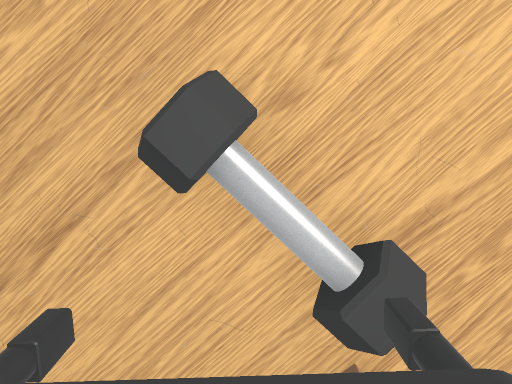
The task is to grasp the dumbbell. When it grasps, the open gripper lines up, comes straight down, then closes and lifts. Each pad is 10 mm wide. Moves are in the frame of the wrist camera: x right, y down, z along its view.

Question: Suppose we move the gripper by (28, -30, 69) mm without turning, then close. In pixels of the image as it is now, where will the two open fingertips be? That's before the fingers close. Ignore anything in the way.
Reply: (187, 225) and (395, 218)

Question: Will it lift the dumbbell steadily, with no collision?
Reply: No.
